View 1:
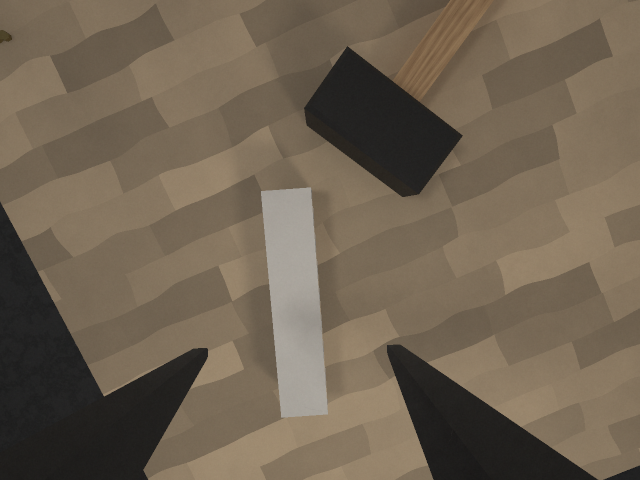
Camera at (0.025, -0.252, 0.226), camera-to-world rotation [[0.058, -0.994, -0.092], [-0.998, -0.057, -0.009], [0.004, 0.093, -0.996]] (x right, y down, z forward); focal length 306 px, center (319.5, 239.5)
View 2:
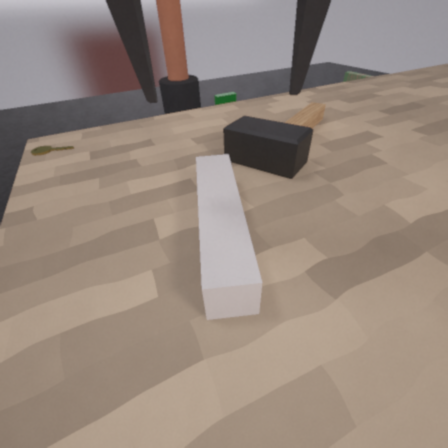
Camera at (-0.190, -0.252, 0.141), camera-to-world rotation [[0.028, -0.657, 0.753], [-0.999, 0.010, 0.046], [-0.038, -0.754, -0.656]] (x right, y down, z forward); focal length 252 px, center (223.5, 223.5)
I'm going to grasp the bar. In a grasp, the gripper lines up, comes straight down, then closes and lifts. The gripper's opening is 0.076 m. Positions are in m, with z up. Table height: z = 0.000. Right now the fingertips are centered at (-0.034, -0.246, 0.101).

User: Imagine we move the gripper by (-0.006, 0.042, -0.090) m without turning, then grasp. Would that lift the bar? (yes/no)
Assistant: no

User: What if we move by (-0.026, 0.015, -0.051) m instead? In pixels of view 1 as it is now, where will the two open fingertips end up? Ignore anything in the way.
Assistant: (212, 354) and (340, 352)

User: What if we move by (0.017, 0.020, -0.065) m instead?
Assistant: (213, 276) and (334, 274)

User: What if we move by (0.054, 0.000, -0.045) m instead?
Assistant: (239, 221) and (376, 219)

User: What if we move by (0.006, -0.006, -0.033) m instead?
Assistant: (242, 313) and (386, 311)

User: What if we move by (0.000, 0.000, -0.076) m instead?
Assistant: (248, 300) and (362, 298)

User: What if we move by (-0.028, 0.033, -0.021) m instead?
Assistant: (155, 382) and (307, 379)

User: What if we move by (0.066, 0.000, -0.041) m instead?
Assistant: (238, 200) and (379, 197)
